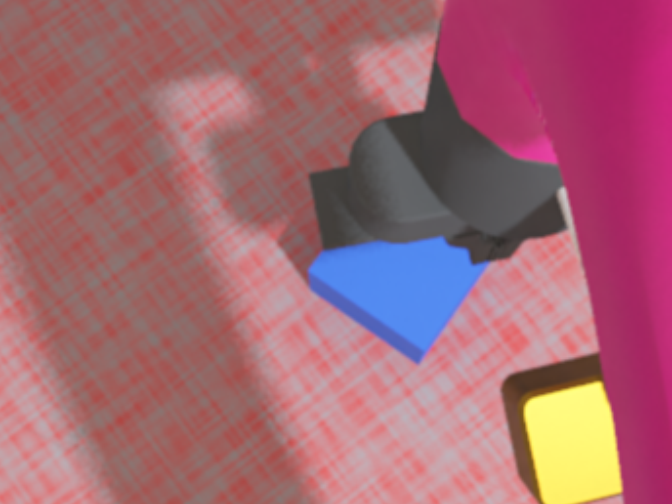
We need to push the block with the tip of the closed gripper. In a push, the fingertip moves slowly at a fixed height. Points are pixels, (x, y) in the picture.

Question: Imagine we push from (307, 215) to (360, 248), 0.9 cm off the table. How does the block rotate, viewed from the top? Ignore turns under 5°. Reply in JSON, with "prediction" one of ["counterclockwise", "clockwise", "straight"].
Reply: {"prediction": "straight"}
